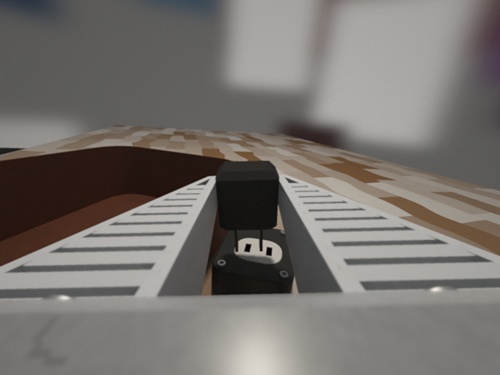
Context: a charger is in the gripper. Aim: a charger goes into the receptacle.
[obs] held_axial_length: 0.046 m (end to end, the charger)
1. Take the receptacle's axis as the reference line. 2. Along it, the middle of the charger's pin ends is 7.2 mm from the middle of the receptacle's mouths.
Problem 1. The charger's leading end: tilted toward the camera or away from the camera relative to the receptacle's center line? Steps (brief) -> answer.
Leading end at (248, 248)
30 mm back along its center line: (247, 198)
If it were straight, that would be at (253, 196)
The difference has a component of 2.3 px toward the camera
At about 0.79 px/mm, that's 2.3 / 0.79 = 2.9 mm
Its top leans asin(2.9 / 30) = 6° that way, so its leading end points away from the camera
=> away

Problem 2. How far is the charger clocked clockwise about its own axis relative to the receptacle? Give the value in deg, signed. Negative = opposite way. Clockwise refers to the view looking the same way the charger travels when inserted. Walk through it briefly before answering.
Across its leading end, its midline runs from (235, 248) to (262, 247)
Matched to the receptacle, that would run from (235, 246) to (262, 249)
So it's rolled about 10° counterclockwise
=> -10

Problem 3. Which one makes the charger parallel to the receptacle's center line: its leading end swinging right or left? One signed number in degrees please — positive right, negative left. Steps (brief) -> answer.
Leading end at (248, 248)
30 mm back along its center line: (247, 198)
If it were straight, that would be at (253, 196)
The difference has a component of 5.6 px left
At about 2.07 px/mm, that's 5.6 / 2.07 = 2.7 mm
Its top leans asin(2.7 / 30) = 5° that way, so its leading end points right
=> -5

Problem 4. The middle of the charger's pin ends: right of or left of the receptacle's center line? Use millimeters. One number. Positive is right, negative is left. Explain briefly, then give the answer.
Leading end at (248, 248), receptacle at (258, 249)
Gap along the axis ≈ 7.2 mm
Pushed straight in, it lands at (247, 259)
Its miss has a component of 9.5 px left
Scale that way ≈ 1.76 px/mm
Offset = 9.5 / 1.76 = 5.4 mm
=> -5.4

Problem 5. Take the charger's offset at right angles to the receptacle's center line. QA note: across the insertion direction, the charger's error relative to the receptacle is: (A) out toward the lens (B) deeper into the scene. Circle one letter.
A

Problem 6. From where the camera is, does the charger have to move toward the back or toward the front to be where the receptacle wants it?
back

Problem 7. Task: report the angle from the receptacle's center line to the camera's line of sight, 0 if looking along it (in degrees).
54°

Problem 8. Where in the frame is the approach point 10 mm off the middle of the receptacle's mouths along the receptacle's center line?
(260, 234)

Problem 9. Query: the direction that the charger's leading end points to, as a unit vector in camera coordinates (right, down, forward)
[0.02, 0.91, 0.42]

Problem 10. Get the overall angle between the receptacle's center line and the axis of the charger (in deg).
8°
